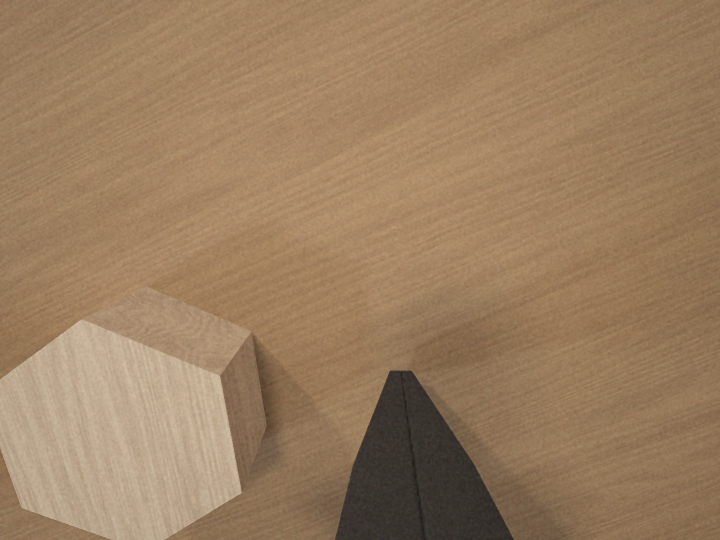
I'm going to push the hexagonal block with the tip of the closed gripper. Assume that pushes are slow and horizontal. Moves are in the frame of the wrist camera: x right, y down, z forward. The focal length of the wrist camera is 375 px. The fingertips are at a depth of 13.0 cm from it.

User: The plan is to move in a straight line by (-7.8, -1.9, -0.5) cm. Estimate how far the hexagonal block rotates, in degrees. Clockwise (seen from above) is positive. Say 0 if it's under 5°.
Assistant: -31
